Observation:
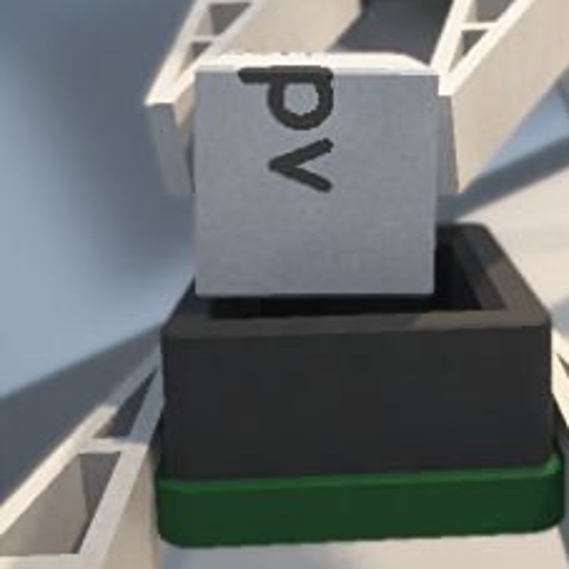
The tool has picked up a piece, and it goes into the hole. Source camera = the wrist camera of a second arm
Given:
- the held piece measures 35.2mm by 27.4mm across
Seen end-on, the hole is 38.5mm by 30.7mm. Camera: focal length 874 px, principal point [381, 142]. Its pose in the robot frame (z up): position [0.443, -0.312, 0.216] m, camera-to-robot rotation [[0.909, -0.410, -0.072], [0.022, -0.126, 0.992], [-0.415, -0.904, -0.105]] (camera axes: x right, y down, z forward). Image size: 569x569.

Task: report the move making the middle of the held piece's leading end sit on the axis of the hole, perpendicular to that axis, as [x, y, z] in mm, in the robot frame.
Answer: [5.0, 1.5, -2.1]

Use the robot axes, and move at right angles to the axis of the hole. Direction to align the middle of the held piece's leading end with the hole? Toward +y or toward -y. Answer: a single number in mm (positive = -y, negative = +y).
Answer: -1.5

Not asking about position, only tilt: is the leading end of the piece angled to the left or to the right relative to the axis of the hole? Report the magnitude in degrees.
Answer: 3° left

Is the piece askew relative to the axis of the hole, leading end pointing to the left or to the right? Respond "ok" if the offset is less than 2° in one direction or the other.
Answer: left

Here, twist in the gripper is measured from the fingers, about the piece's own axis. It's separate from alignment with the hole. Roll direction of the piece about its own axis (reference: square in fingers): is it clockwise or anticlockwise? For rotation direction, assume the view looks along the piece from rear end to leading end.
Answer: anticlockwise

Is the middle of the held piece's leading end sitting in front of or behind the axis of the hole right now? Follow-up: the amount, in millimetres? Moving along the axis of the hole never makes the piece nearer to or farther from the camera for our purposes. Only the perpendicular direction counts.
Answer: 1.0 mm in front

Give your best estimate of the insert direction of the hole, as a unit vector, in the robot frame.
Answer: [-0.39, 0.00, -0.92]

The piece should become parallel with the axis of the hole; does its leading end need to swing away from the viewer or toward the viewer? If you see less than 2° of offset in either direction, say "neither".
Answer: neither

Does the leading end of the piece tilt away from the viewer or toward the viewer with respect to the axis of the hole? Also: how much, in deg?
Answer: 1° away

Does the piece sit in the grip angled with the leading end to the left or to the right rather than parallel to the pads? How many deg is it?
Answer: 4° left

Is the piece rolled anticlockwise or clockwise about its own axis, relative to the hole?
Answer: anticlockwise
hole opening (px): [355, 265]
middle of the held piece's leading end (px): [315, 257]
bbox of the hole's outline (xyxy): [223, 230, 488, 314]
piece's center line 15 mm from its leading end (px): [316, 147]
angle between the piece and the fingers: 73°
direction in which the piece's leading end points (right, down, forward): [-0.02, 0.99, 0.15]
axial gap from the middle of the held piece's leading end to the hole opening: 1.7 mm
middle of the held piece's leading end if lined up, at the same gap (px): [355, 253]
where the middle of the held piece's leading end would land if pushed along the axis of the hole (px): [315, 269]
